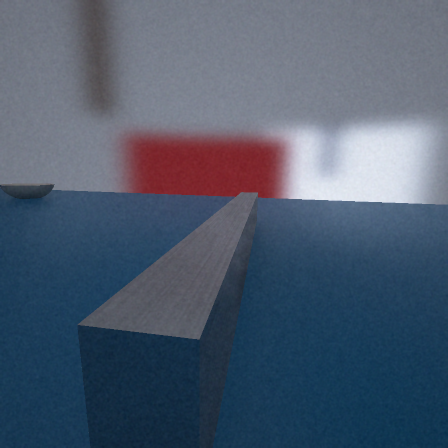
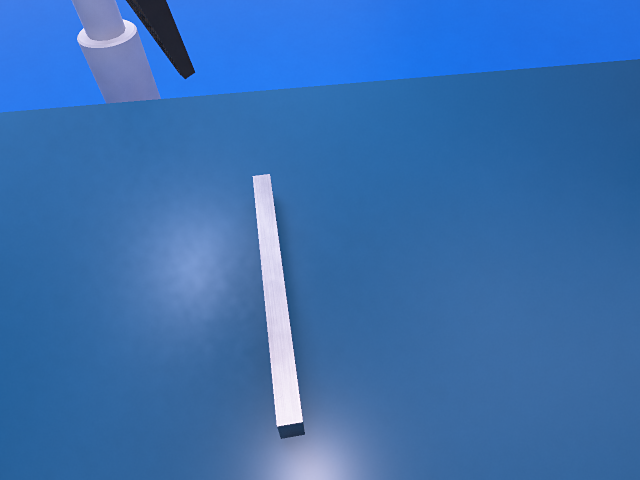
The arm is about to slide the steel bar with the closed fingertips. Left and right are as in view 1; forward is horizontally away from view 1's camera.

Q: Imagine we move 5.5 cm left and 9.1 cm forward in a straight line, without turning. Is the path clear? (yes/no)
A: yes
